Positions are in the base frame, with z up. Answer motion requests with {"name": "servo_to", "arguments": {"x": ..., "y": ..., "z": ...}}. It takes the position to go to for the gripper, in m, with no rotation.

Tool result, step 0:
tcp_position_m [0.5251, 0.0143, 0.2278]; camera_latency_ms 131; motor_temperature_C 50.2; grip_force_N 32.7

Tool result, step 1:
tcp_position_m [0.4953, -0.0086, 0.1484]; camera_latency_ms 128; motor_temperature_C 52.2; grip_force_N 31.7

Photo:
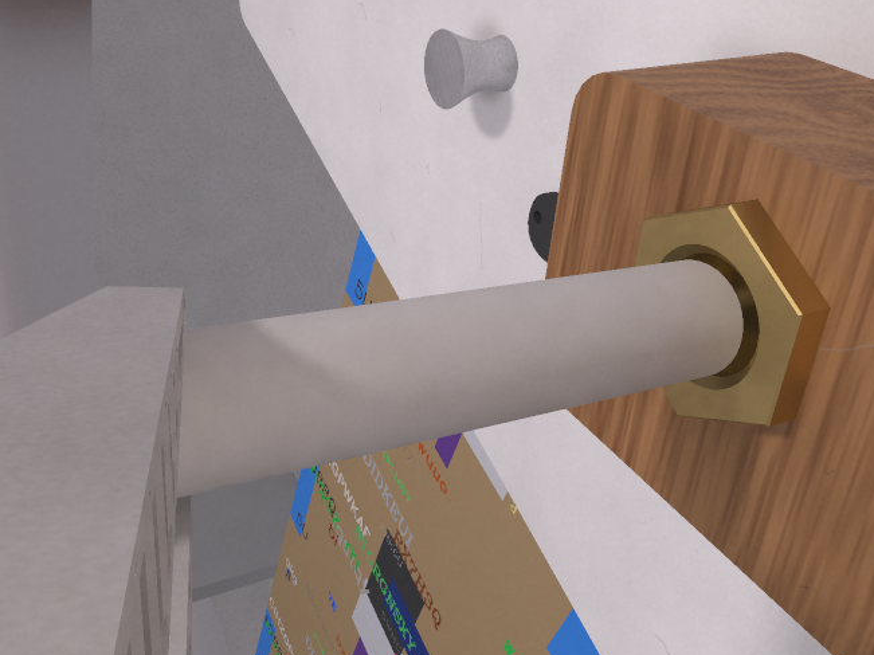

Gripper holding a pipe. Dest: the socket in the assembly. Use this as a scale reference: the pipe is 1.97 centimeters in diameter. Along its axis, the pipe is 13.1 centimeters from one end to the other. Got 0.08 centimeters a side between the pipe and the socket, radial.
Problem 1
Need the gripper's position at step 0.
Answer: [0.5251, 0.0143, 0.2278]
